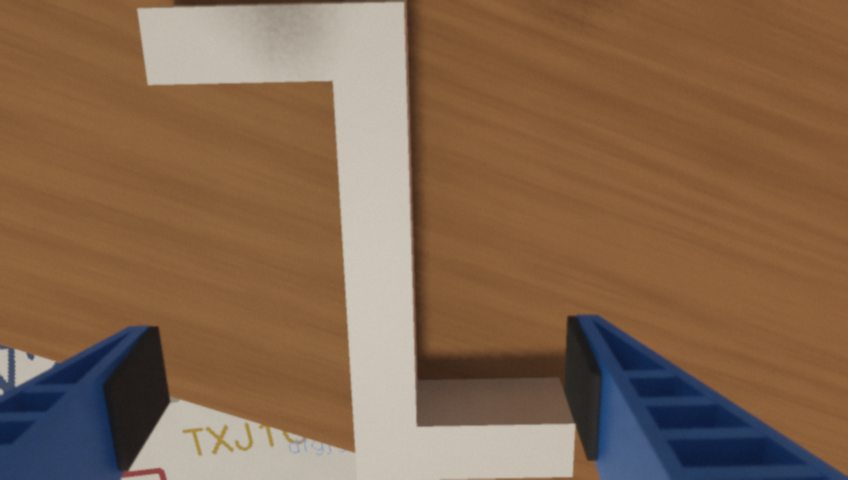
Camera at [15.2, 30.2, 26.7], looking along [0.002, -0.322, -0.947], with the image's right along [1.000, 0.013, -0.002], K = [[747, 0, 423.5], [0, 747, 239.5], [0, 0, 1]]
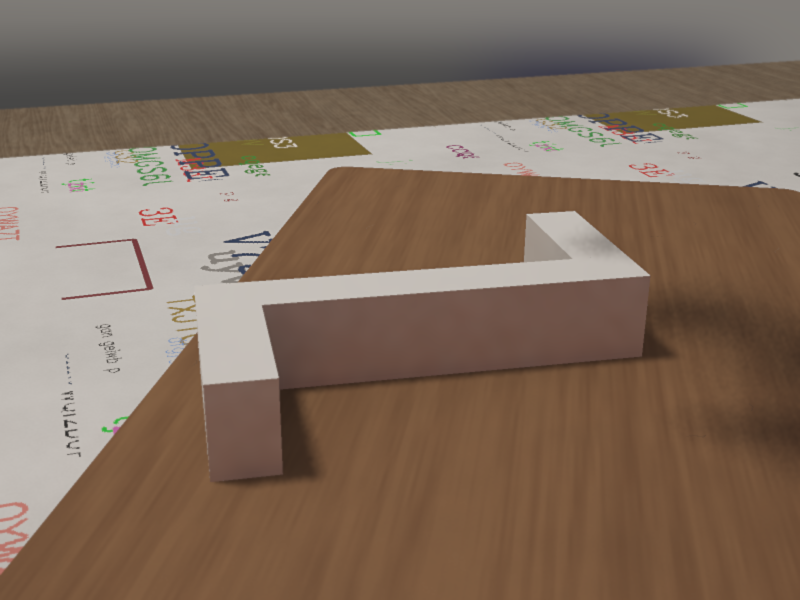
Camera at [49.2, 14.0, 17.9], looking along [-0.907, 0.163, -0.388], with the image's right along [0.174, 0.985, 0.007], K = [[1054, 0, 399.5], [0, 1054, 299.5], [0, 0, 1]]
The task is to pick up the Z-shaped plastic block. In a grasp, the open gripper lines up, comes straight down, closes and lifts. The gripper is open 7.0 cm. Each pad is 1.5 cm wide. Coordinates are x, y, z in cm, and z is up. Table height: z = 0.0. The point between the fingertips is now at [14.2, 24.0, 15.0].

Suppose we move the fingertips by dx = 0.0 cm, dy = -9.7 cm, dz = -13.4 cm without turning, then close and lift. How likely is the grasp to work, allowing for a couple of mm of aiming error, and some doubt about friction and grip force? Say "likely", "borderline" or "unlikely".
unlikely

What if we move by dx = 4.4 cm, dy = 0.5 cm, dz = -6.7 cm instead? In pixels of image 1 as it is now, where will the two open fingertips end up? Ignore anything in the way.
[419, 225] and [692, 218]

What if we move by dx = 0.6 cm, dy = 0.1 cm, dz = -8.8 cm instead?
[287, 213] and [532, 207]
